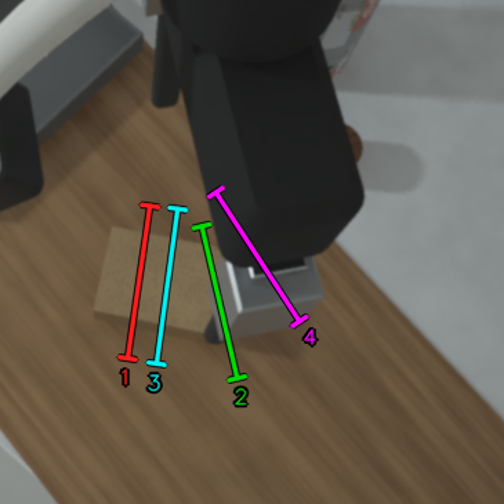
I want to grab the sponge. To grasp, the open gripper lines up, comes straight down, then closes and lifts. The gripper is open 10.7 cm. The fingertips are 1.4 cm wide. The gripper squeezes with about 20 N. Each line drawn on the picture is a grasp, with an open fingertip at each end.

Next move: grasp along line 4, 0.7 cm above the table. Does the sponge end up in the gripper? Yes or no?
No
